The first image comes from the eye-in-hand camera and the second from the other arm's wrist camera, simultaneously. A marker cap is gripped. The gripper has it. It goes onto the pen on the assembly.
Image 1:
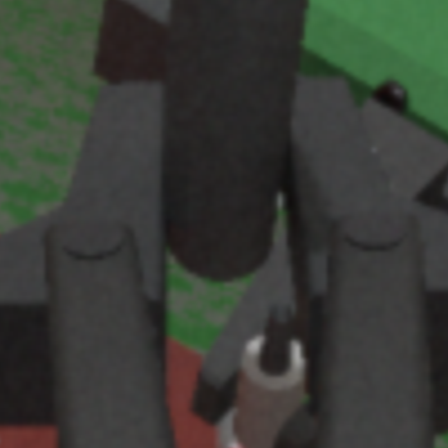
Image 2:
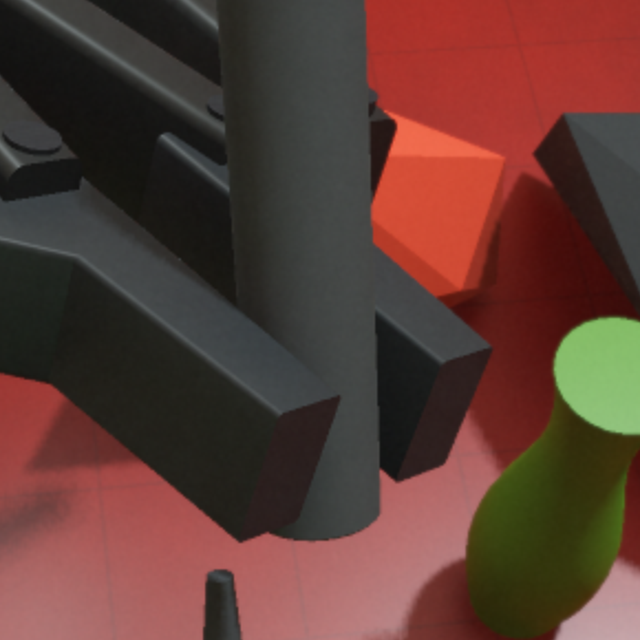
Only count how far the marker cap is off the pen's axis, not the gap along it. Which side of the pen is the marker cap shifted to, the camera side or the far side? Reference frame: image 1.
The far side, 4 mm.
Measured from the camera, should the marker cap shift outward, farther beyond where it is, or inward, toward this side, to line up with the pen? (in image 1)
Inward
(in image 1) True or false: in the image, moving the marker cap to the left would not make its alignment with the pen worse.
False
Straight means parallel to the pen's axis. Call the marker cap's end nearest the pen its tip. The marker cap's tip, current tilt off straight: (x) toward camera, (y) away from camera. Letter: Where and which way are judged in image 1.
y
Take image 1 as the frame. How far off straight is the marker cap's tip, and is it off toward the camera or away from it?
2°, away from the camera
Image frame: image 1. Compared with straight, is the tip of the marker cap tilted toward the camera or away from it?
The tip is tilted 2° away from the camera.
